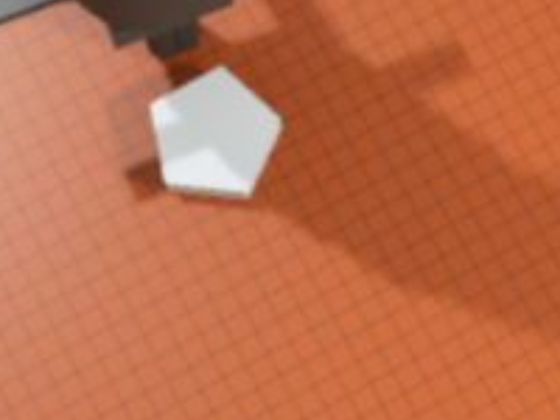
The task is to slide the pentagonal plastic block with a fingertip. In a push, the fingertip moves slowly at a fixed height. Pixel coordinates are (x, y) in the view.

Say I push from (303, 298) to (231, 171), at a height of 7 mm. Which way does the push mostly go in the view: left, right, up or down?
up

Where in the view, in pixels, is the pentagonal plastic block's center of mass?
(213, 136)

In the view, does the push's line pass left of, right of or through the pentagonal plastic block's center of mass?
Through it

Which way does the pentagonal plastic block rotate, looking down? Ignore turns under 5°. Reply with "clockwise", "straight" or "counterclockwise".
straight
